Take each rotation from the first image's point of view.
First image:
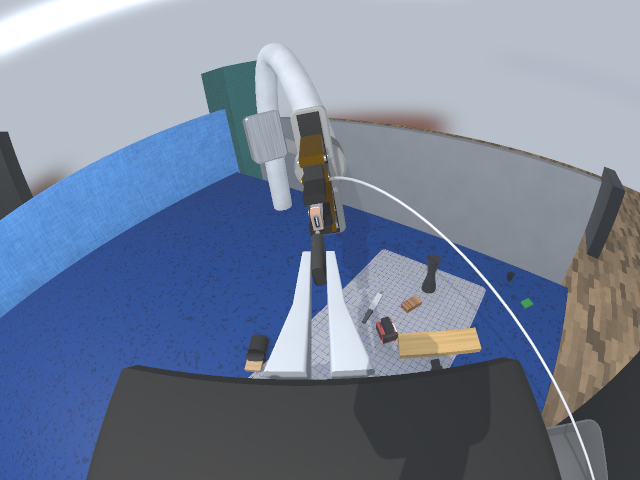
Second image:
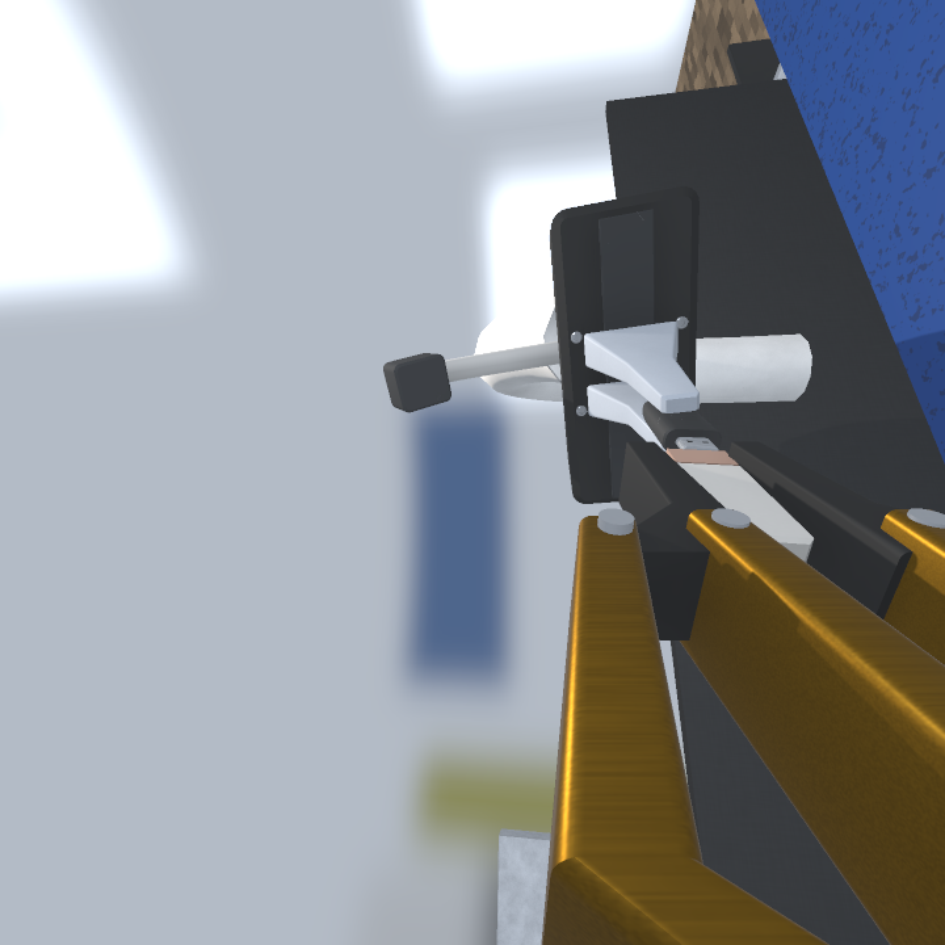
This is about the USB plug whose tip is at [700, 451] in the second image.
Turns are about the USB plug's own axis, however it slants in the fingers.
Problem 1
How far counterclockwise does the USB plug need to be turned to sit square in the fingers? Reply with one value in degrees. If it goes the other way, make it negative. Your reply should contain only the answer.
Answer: -9
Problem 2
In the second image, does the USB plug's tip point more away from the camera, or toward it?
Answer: toward
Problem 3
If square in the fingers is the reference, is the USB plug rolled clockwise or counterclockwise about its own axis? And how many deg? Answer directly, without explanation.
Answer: 9° counterclockwise
